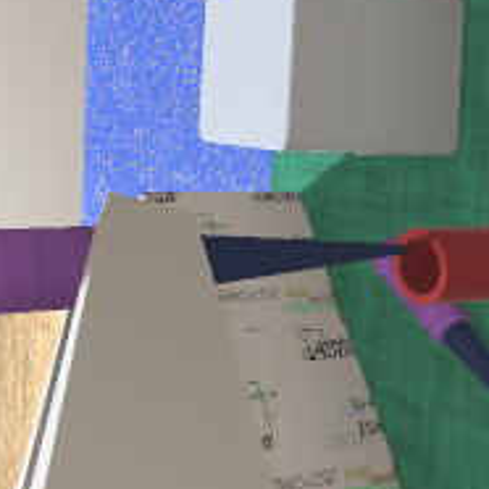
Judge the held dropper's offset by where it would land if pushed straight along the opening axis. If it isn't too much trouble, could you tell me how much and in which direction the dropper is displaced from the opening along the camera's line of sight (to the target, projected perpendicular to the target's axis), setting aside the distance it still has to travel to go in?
2.9 mm away from the camera

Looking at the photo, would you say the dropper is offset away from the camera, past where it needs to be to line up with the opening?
Yes

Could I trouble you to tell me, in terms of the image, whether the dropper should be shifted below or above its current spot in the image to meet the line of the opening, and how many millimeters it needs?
Below, 3.4 mm
